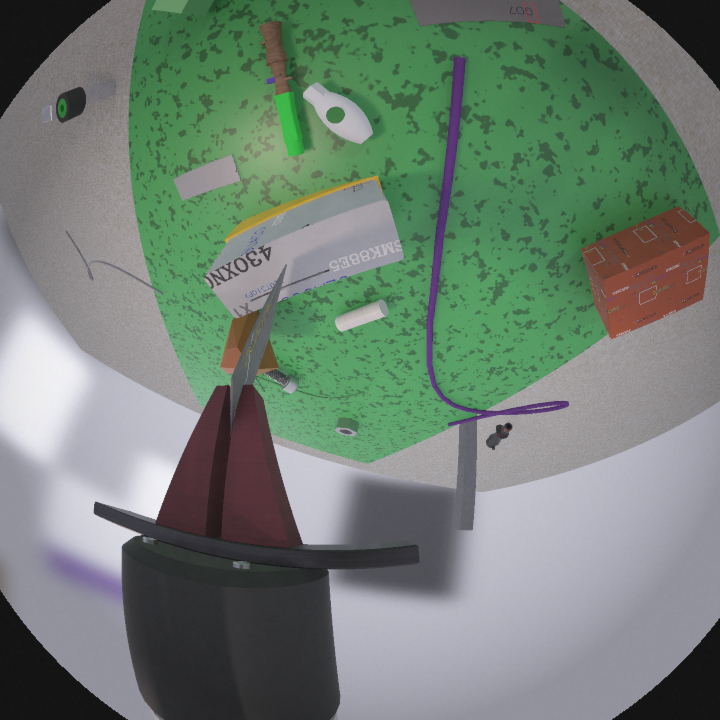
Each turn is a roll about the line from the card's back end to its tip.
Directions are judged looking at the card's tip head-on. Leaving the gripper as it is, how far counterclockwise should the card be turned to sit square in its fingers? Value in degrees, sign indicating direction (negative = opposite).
-24.4

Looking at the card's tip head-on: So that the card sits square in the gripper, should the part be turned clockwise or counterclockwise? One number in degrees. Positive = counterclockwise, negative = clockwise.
-24.4
